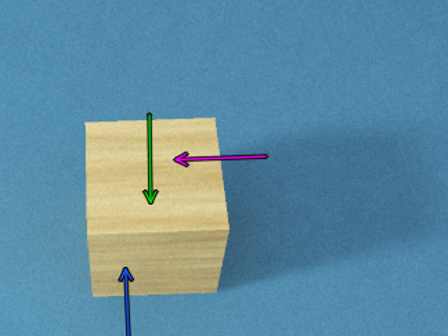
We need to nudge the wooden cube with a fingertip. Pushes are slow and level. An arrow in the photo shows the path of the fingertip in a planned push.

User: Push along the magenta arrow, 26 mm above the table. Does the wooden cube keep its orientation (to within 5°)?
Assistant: No.
